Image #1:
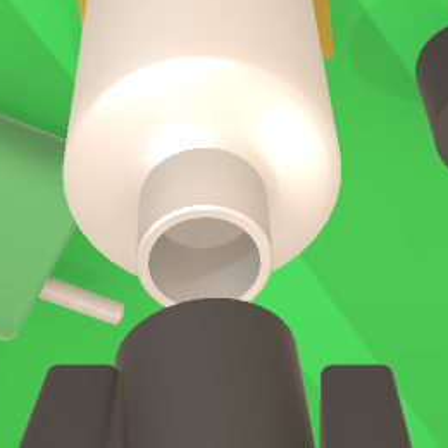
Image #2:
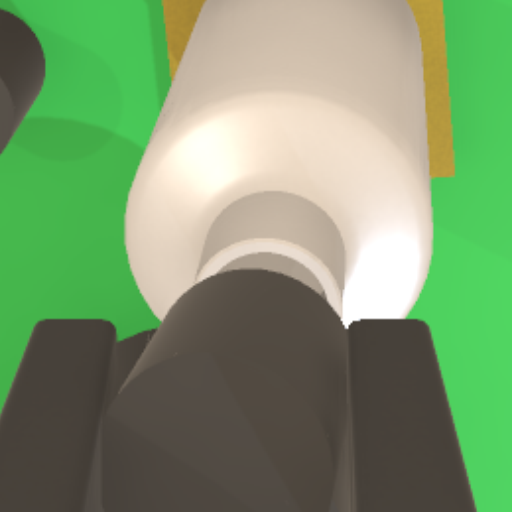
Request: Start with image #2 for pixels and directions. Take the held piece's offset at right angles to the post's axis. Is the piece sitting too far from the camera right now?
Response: No

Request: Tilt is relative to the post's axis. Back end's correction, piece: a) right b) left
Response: a

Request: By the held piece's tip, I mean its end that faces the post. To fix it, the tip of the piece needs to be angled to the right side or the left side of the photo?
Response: It needs to be angled to the left side.

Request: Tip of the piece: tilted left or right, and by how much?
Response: Right by 5°

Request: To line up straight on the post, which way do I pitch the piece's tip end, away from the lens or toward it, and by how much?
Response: Toward the lens, 8°

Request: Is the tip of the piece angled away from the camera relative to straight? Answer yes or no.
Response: yes

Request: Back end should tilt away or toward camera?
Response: away
